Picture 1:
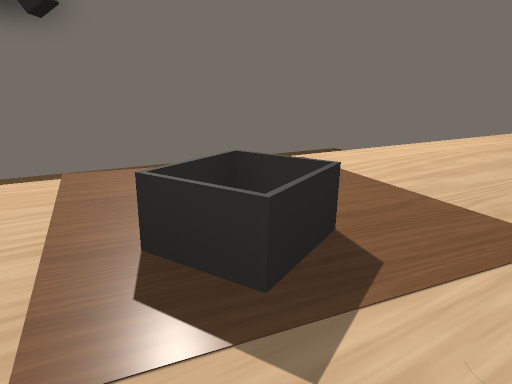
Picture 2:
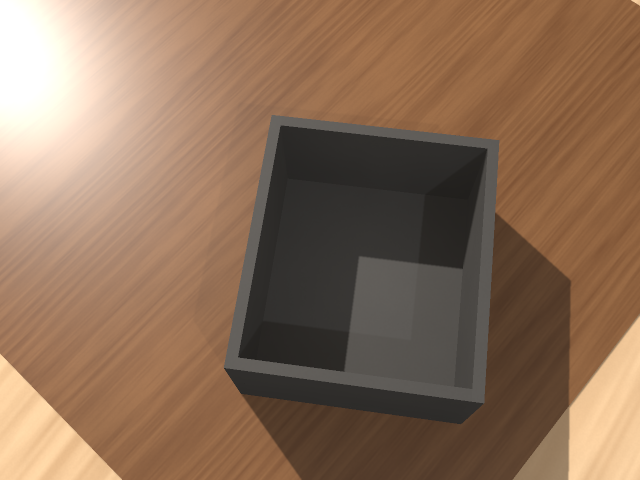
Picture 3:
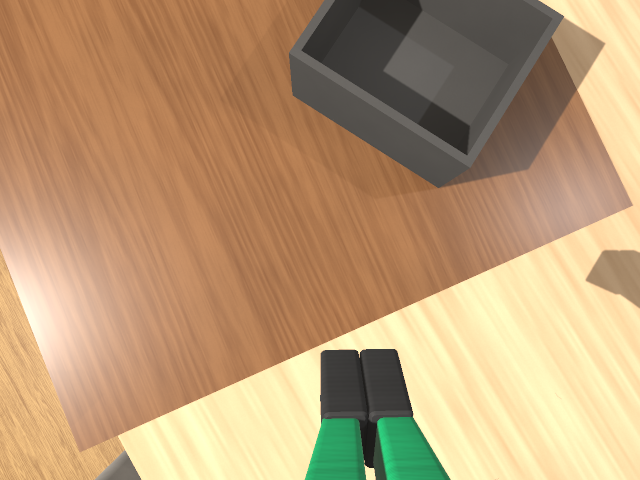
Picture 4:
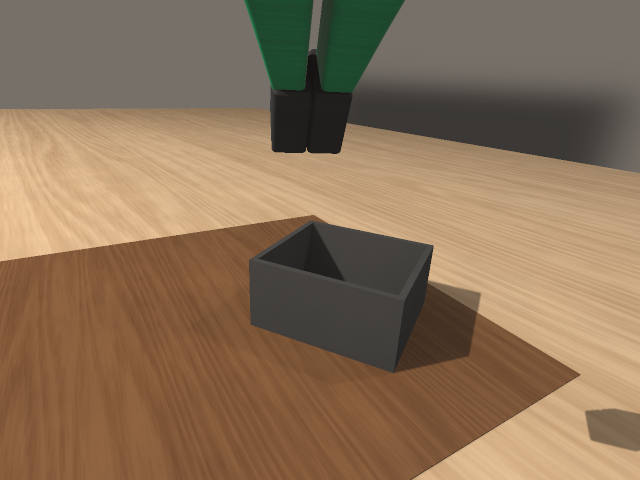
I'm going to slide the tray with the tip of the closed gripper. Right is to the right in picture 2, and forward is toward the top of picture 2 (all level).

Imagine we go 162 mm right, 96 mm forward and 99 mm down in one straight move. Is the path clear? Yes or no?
Yes
